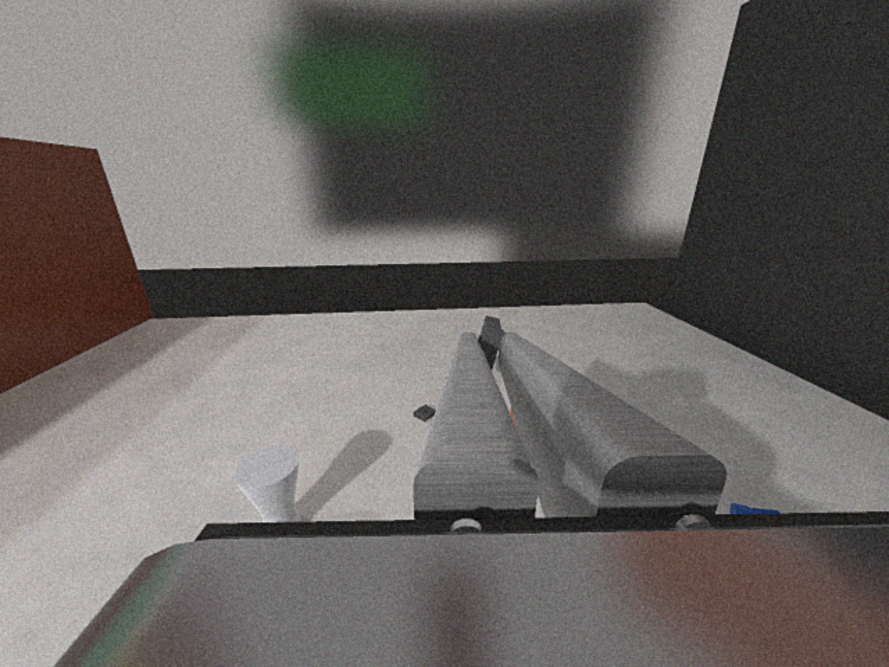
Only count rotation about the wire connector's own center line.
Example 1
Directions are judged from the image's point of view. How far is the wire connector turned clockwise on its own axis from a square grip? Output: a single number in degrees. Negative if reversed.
12
